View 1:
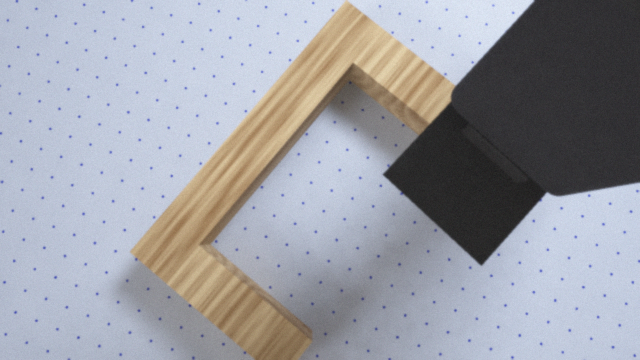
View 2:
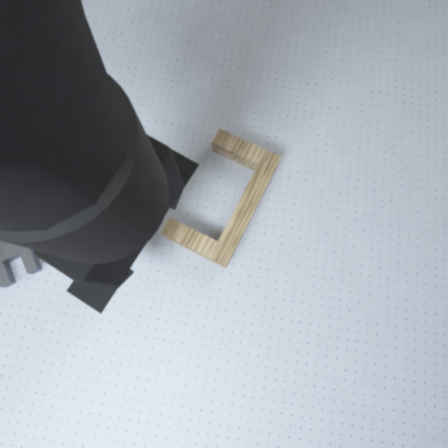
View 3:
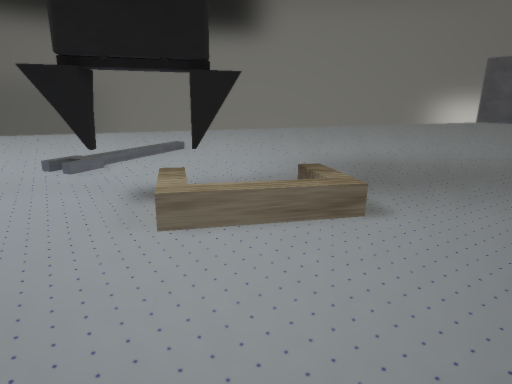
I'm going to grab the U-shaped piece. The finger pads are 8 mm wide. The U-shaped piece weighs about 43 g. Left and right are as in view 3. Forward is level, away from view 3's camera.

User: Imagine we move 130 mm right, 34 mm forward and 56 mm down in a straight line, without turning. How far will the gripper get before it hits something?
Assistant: About 43 mm
